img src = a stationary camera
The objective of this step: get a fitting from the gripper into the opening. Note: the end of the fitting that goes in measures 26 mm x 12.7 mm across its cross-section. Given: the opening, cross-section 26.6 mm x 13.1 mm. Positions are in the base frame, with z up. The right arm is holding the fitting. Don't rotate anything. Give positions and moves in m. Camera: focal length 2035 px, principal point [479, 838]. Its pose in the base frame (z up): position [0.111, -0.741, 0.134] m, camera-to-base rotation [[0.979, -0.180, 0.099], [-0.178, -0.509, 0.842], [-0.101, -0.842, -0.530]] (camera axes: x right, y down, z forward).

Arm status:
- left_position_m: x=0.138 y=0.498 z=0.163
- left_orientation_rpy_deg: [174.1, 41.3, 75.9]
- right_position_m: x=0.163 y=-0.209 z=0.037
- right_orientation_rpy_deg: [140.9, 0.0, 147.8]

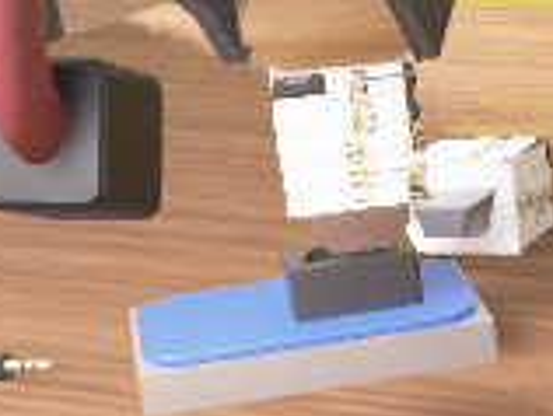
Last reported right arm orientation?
[140.9, 0.0, 147.8]

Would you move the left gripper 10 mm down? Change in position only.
x=0.000 y=0.000 z=-0.010
